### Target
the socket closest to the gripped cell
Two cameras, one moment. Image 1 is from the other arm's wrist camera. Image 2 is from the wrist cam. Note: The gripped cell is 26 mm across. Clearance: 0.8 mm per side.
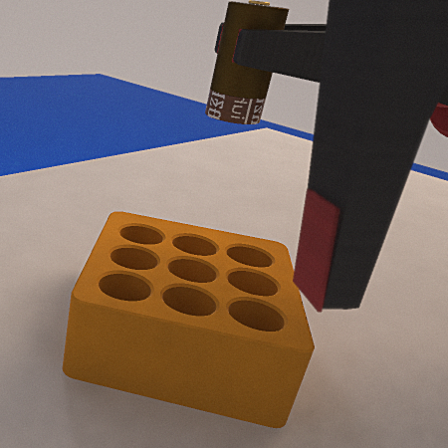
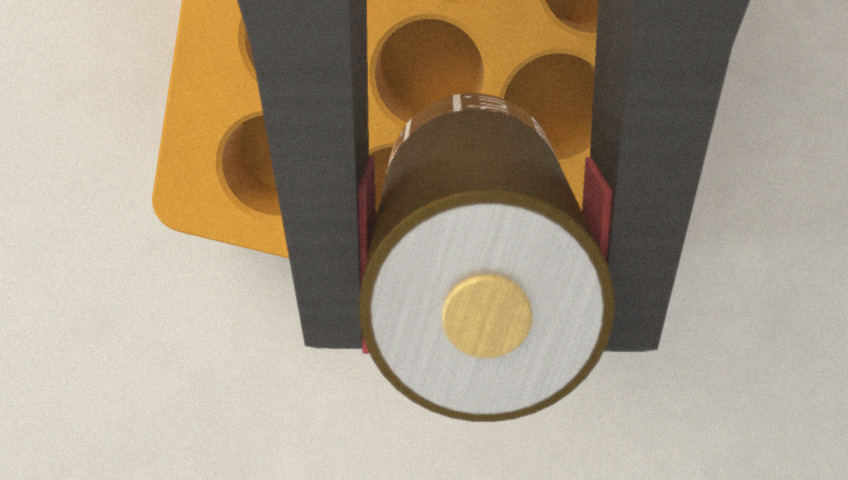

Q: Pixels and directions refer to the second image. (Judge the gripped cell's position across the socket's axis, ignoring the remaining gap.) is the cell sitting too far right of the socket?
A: yes
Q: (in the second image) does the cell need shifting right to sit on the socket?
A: no
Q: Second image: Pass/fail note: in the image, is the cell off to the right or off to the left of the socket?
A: Off to the right
